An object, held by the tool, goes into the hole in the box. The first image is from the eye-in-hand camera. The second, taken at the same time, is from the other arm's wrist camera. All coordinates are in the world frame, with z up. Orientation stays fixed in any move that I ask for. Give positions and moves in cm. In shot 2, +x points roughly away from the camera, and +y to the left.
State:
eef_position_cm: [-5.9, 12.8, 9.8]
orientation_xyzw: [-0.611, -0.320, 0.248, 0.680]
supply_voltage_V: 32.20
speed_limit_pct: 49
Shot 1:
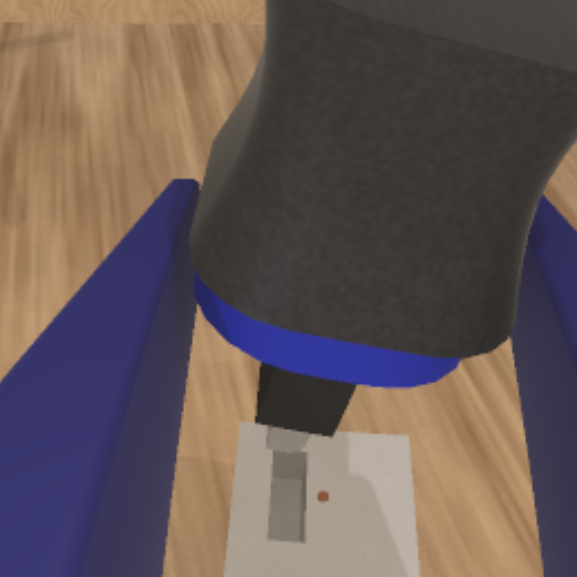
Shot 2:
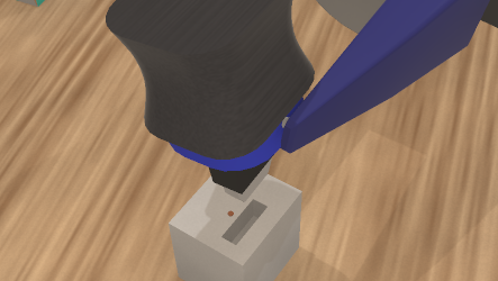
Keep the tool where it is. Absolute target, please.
[-5.9, 12.8, 9.8]
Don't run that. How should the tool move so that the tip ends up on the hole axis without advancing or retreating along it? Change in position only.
[0.2, 0.2, 0.0]
